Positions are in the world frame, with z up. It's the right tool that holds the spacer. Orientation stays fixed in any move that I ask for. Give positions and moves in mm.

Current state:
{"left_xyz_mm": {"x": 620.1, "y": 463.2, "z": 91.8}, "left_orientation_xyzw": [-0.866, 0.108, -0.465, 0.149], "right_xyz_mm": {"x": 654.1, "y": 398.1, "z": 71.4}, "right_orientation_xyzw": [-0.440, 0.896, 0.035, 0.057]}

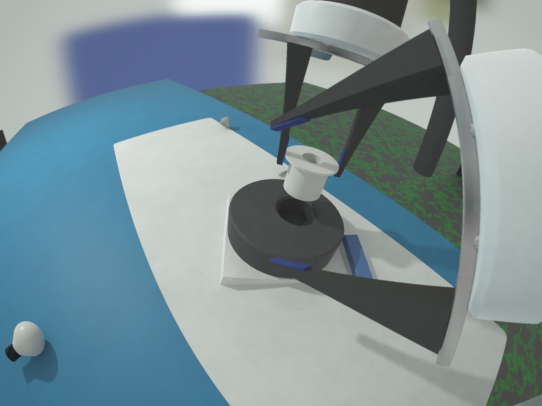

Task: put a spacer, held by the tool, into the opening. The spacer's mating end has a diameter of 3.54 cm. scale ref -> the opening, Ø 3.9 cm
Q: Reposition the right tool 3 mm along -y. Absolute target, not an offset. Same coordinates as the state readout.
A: {"x": 654.1, "y": 395.1, "z": 71.4}
